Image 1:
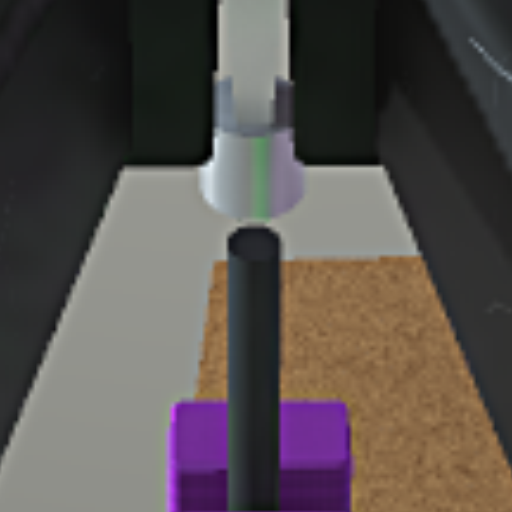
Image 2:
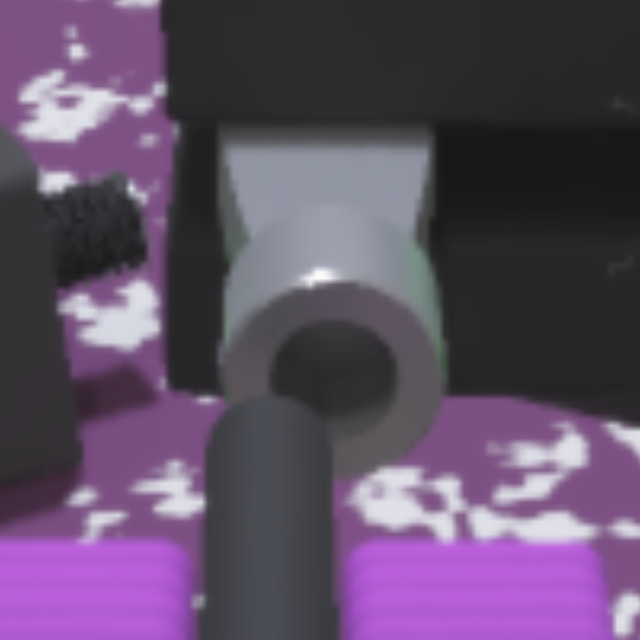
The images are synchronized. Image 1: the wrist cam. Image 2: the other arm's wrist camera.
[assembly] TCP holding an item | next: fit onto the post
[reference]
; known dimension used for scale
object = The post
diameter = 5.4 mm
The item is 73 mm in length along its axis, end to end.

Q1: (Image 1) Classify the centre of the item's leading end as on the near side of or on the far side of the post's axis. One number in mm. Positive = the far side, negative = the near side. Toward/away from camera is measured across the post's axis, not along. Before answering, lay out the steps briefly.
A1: Image 1: leading end at [253, 188], post at [254, 242]
Image 2: leading end at [334, 379], post at [268, 453]
Let g be the gap along the axis, d the offset away from image 1's camera, and s the offset to the right in image 1
s ≈ 0.0 mm
In image 1 it looks 4.8 mm out along the axis: 0.79 g + 0.62 d = 4.8
In image 2 it looks 2.9 mm across the axis (right is positive): -1.0 d = 2.9
Solving: g = 8.4 mm, d = -2.9 mm
Answer: -2.9
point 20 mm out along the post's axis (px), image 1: [253, 63]
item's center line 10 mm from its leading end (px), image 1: [253, 96]
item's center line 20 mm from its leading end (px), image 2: [328, 227]
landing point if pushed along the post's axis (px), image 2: [336, 453]
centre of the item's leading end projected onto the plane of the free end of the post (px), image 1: [253, 263]
